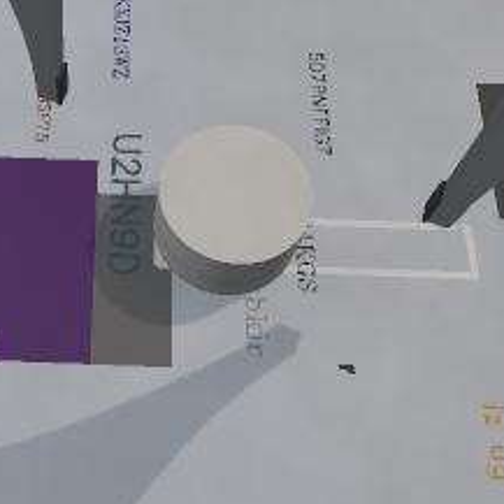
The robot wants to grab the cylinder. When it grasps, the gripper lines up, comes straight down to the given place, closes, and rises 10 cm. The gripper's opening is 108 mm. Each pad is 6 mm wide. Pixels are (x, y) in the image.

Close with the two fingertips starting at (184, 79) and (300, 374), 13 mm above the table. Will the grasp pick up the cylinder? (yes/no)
yes
